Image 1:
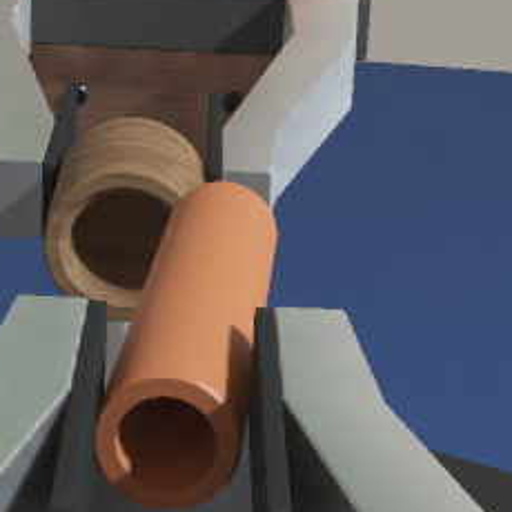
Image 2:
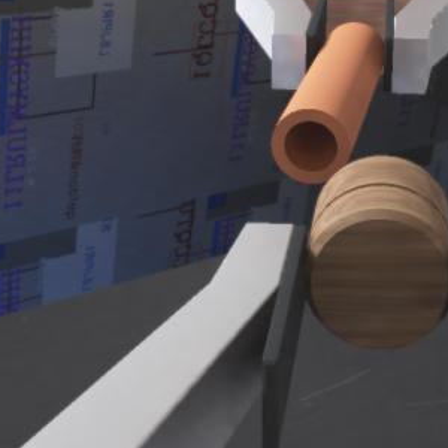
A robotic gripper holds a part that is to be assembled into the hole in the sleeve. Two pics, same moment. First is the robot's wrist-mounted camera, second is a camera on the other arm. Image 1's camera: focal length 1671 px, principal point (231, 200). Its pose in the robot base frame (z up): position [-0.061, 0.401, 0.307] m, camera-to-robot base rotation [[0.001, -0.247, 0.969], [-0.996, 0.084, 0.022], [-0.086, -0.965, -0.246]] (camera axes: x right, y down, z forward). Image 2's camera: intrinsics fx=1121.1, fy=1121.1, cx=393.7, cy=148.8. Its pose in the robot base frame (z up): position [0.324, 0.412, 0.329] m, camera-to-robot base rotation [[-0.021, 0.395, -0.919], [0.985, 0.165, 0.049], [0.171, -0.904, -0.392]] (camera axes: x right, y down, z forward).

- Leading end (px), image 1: (222, 234)
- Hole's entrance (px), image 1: (124, 247)
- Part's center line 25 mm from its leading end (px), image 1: (203, 302)
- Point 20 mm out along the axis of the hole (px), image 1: (115, 306)
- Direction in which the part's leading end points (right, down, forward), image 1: [0.08, -0.29, 0.95]
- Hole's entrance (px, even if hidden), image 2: (382, 219)
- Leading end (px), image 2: (310, 146)
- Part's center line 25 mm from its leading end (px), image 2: (331, 102)
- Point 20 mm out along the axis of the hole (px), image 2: (383, 179)
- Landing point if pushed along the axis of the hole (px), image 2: (304, 171)
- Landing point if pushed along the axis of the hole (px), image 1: (222, 198)
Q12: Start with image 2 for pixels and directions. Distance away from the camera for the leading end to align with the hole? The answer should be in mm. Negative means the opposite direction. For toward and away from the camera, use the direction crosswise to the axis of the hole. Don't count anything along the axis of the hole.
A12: 6.4
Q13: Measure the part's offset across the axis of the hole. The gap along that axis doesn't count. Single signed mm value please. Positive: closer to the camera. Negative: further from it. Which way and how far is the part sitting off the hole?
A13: 6.4
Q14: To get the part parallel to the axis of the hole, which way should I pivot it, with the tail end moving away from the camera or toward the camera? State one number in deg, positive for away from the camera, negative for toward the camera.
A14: 3.2
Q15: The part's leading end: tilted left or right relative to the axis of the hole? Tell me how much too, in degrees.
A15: 4.7 deg left
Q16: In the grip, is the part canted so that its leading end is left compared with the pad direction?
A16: Yes
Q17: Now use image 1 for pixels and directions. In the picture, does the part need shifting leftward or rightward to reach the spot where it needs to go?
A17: It needs shifting leftward.
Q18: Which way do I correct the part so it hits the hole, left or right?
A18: left
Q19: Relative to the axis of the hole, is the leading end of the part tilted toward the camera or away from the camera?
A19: Away
